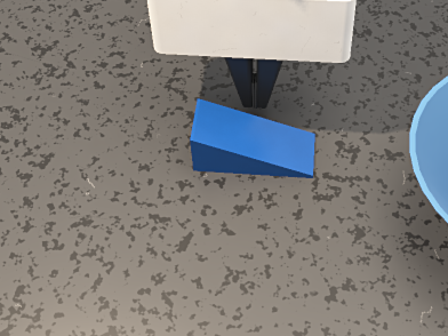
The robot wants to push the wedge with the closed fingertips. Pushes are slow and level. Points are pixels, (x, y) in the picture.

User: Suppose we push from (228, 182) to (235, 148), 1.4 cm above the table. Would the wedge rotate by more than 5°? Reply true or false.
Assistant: false
